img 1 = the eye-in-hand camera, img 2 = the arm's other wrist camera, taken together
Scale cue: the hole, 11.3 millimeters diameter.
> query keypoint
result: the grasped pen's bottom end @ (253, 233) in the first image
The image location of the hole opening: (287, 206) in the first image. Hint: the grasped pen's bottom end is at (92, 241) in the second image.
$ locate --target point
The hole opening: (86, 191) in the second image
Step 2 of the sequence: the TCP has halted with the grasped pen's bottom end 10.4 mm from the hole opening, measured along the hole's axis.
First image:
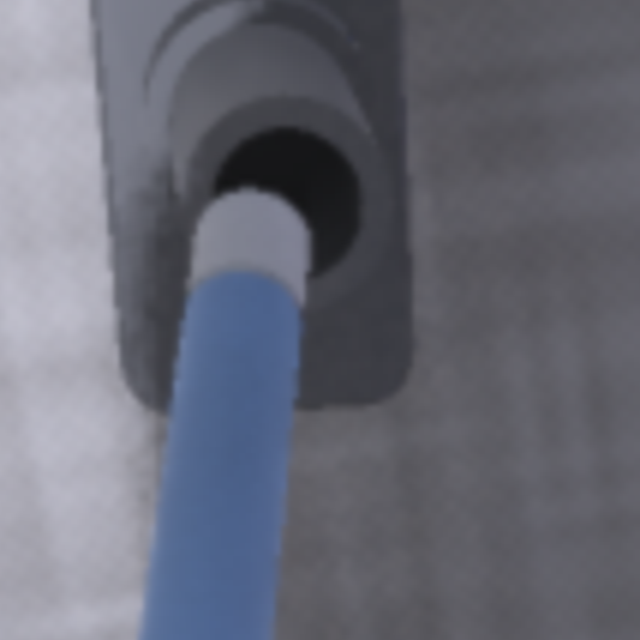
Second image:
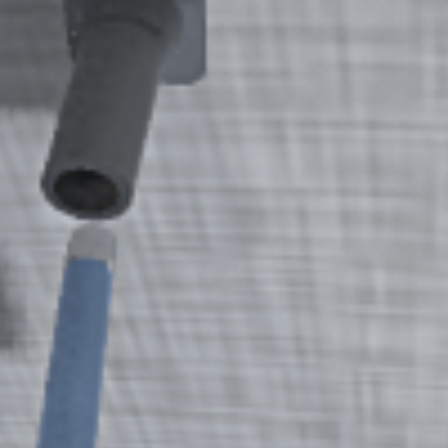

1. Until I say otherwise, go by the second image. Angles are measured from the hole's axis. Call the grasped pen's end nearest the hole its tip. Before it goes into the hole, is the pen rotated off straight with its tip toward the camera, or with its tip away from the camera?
It's rotated with its tip away from the camera.
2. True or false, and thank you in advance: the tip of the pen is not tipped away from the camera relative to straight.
False
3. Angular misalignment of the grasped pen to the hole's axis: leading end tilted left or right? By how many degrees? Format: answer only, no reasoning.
3° left
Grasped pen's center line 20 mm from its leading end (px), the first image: (233, 399)
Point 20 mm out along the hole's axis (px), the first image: (305, 266)
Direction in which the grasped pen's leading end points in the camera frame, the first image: [-0.01, -0.73, 0.69]
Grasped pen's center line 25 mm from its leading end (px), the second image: (81, 330)
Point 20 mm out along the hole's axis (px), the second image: (63, 285)
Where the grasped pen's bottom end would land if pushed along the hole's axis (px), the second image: (104, 193)
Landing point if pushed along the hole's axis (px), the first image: (246, 203)
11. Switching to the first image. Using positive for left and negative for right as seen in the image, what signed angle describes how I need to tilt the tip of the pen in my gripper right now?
7°
